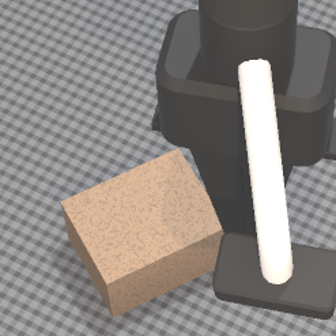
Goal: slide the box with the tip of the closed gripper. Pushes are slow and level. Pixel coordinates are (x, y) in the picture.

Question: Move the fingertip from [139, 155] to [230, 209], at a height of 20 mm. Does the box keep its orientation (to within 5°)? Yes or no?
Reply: No
